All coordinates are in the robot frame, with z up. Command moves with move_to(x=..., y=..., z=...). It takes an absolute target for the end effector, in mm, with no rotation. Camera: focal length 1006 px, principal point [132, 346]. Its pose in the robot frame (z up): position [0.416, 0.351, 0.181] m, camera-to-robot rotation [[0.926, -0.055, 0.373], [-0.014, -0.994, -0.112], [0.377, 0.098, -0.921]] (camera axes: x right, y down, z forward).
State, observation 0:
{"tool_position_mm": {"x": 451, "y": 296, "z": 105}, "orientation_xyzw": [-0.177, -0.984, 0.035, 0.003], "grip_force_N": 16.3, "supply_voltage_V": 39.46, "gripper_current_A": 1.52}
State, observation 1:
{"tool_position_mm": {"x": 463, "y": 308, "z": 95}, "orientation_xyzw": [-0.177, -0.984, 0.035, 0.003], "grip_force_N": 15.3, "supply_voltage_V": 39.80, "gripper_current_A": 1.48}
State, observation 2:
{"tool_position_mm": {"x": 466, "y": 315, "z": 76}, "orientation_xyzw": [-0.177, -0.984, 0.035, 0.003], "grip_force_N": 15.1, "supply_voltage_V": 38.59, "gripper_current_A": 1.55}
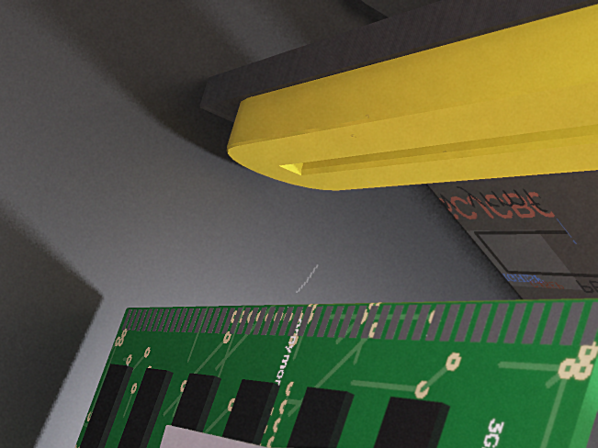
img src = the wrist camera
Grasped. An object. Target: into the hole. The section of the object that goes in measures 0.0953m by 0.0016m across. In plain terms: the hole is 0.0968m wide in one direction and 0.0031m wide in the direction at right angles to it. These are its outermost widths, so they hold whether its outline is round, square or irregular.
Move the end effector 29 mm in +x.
move_to(x=495, y=315, z=76)

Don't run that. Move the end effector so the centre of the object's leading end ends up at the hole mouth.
move_to(x=489, y=334, z=87)

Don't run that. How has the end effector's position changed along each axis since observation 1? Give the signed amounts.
{"x": 3, "y": 7, "z": -19}

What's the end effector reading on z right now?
76
